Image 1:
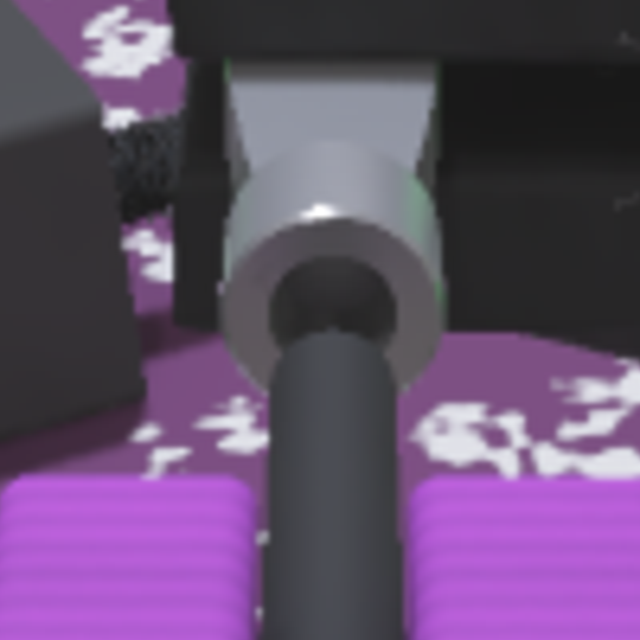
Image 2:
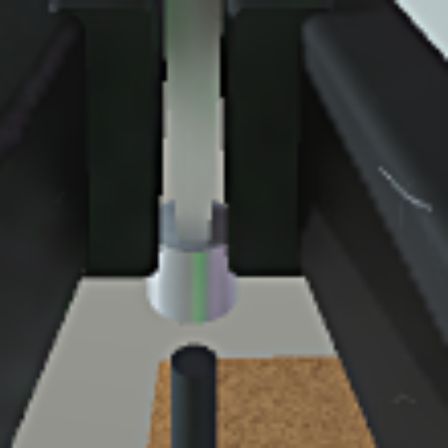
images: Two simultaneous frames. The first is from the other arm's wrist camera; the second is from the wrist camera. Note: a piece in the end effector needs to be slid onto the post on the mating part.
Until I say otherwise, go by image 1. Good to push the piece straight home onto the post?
Yes. It's lined up and straight, so slide it straight on.
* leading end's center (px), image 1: (332, 315)
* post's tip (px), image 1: (332, 389)
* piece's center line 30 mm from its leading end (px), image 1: (332, 97)
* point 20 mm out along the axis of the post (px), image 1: (332, 224)
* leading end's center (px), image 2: (193, 296)
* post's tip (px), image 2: (193, 360)
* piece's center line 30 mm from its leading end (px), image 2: (193, 52)
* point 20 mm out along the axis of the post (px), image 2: (193, 204)
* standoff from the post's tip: 8 mm
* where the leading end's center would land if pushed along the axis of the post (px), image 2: (193, 360)
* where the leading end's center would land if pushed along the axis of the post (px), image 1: (332, 389)
